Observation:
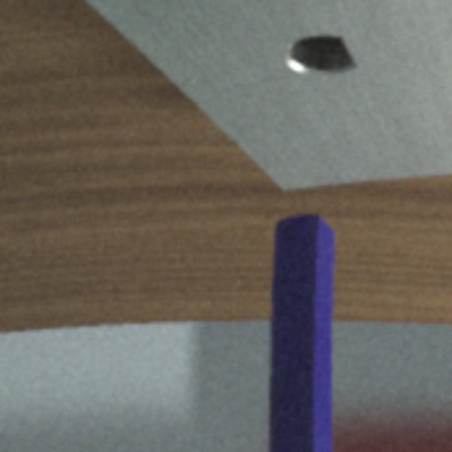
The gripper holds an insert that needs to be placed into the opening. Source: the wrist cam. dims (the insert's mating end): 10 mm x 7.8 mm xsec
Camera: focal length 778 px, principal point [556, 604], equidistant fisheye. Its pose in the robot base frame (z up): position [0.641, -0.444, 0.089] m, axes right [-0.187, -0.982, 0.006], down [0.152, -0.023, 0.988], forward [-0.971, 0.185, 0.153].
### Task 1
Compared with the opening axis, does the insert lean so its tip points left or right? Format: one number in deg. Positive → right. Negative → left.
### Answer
0
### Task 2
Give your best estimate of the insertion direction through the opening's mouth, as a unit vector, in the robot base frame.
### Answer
[0.00, 0.00, -1.00]
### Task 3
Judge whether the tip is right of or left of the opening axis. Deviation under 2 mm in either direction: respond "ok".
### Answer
ok
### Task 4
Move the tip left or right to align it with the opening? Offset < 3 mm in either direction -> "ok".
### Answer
ok
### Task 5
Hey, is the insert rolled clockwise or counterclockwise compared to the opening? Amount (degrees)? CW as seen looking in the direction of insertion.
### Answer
0°
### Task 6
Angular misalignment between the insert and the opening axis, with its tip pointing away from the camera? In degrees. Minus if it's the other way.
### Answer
1
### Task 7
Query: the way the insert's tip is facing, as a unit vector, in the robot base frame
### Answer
[-0.02, 0.01, -1.00]
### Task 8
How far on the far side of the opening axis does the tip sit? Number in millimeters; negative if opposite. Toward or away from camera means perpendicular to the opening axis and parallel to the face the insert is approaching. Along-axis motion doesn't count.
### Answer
1.1
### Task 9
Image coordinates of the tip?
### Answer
[308, 226]
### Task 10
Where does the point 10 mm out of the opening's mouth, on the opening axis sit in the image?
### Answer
[319, 109]
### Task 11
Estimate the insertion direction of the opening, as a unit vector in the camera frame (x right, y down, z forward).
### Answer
[-0.01, -0.99, -0.15]
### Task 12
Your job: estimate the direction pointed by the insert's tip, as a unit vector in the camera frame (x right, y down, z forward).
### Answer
[-0.01, -0.99, -0.13]
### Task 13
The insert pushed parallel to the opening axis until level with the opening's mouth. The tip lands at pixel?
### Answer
[321, 59]
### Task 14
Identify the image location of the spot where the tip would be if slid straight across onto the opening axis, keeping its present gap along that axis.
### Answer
[311, 223]
